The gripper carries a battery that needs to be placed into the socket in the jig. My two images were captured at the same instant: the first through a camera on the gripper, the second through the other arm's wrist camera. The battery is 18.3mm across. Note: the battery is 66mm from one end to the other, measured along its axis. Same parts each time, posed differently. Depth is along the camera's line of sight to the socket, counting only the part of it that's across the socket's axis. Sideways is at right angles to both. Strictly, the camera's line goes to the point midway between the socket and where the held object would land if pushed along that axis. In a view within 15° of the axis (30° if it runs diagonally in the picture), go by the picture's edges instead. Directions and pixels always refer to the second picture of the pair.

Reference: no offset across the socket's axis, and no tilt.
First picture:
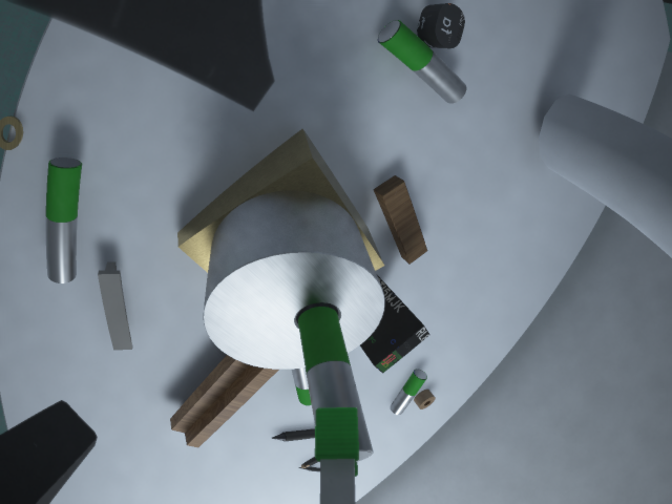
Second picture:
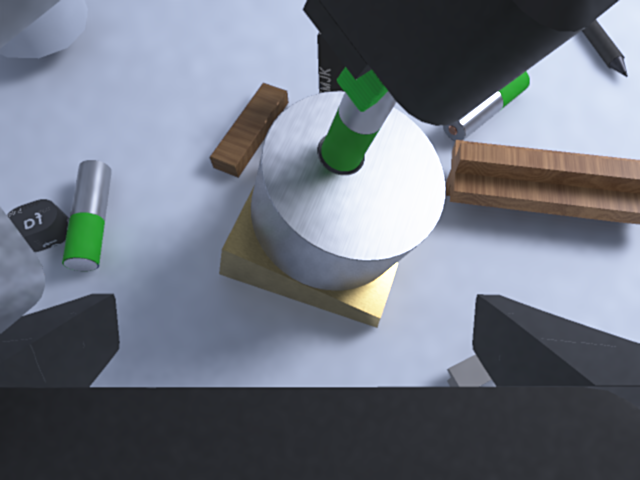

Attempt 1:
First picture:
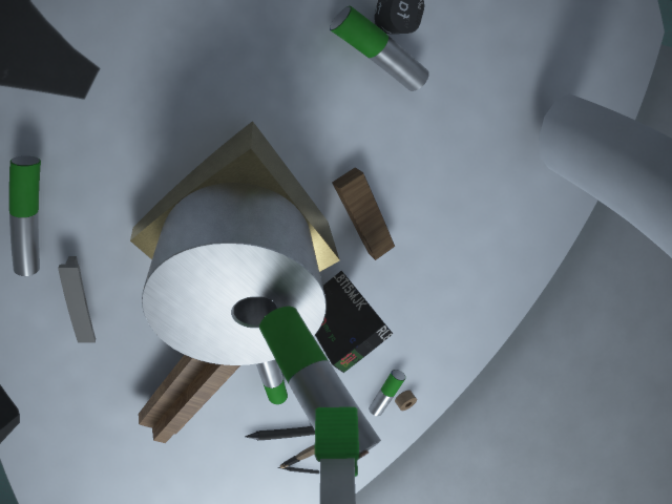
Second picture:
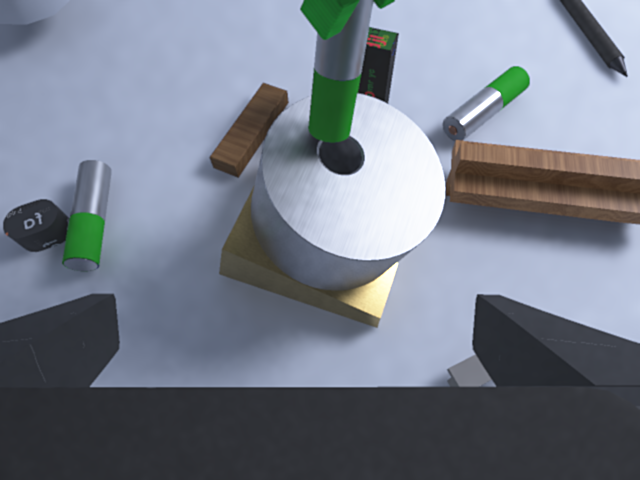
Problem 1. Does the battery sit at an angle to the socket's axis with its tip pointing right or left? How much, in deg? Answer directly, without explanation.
right, 14°
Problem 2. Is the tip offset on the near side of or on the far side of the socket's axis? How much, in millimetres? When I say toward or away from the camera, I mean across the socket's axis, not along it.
far side, 4.1 mm
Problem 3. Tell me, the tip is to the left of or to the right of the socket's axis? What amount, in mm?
left, 9.0 mm
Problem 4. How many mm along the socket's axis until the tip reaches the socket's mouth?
5.7 mm

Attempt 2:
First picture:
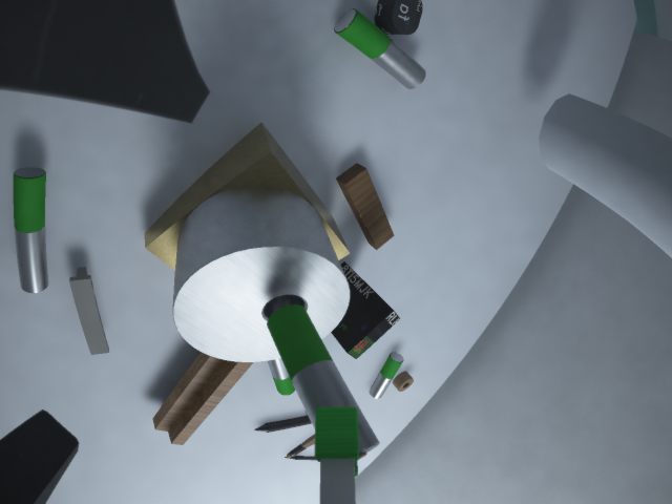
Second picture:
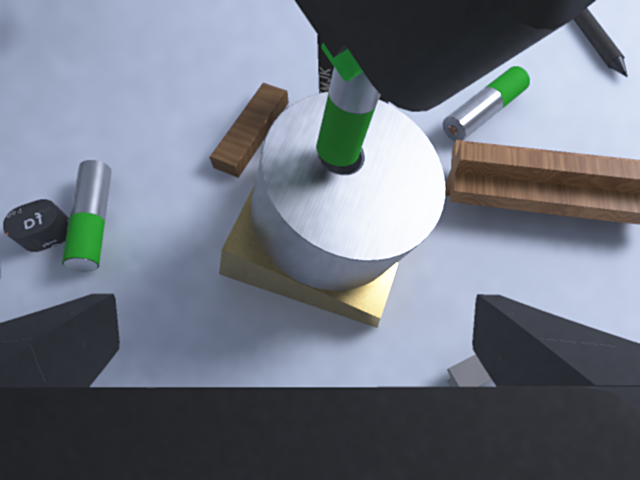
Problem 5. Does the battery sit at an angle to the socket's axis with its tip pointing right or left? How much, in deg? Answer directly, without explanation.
right, 7°
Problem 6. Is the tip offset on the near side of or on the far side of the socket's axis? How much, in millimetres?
near side, 5.4 mm
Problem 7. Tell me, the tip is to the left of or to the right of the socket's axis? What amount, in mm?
left, 2.1 mm
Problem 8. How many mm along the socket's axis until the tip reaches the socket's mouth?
8.6 mm

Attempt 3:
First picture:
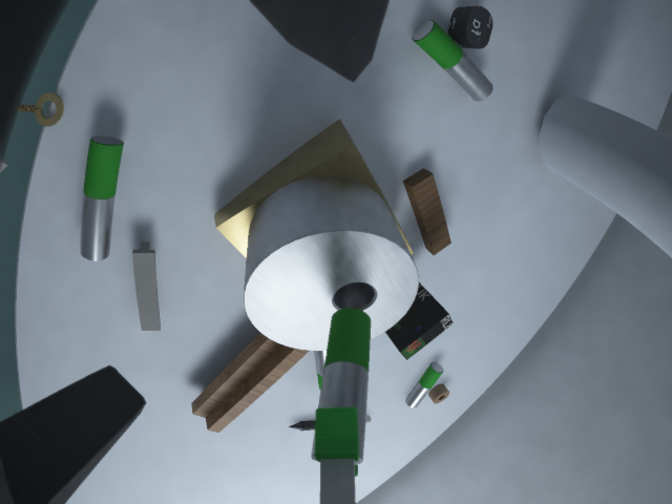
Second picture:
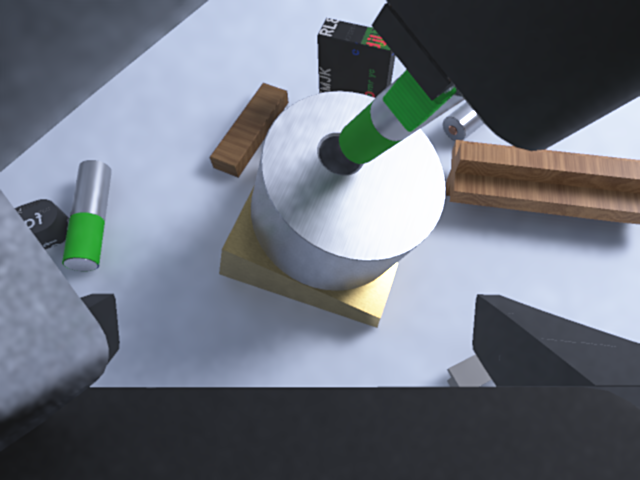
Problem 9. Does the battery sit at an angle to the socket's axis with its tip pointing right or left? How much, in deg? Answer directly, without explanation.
left, 12°
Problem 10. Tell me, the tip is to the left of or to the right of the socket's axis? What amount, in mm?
right, 4.5 mm
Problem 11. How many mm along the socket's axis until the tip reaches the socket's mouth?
10.2 mm

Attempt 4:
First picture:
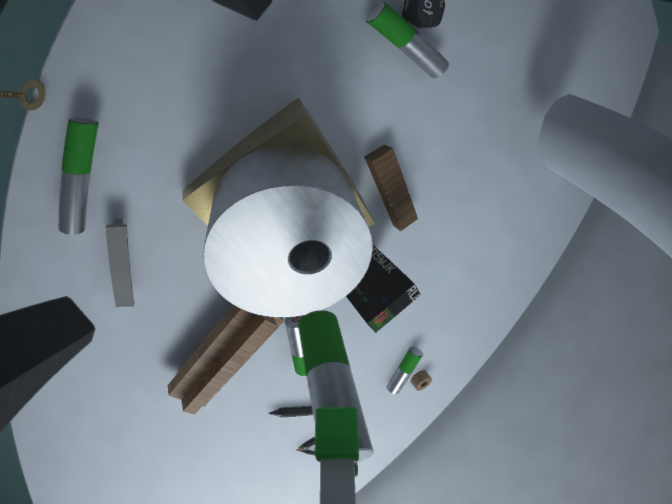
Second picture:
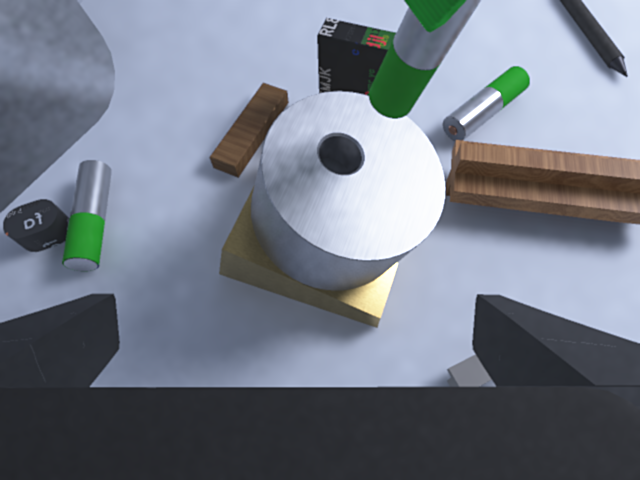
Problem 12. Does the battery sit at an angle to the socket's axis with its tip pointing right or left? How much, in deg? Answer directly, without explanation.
right, 1°
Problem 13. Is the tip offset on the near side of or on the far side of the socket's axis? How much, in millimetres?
far side, 13.8 mm
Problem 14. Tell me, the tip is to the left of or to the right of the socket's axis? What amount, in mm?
right, 7.2 mm
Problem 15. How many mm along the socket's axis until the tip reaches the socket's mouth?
27.9 mm

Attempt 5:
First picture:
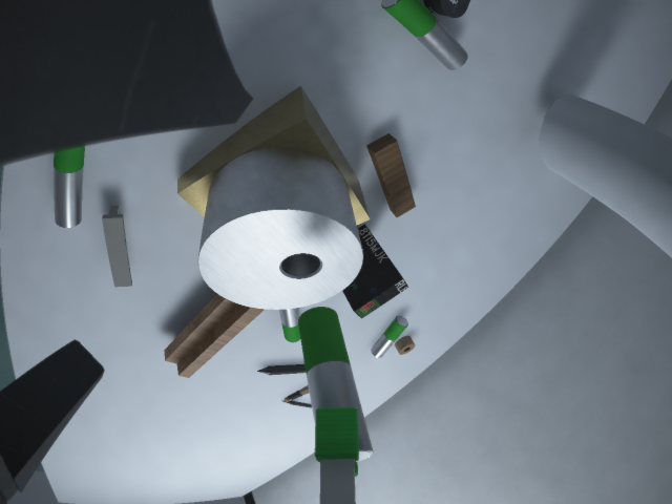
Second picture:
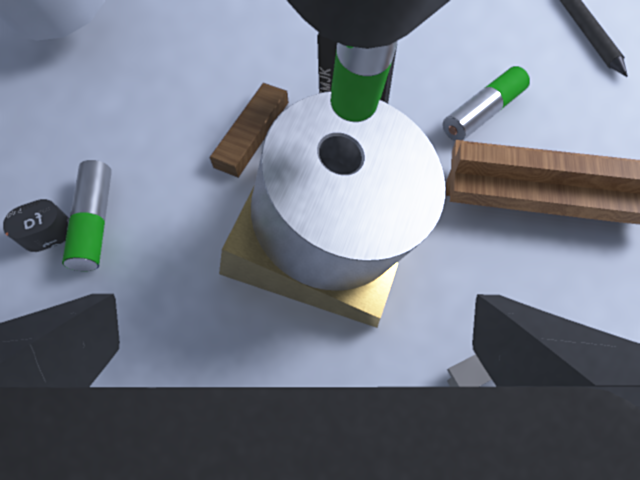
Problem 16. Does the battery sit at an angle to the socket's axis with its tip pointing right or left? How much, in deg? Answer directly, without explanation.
right, 7°
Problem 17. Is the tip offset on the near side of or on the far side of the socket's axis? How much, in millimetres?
far side, 2.3 mm
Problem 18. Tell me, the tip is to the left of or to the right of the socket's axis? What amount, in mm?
left, 4.6 mm
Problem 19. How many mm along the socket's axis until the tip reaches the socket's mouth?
30.0 mm
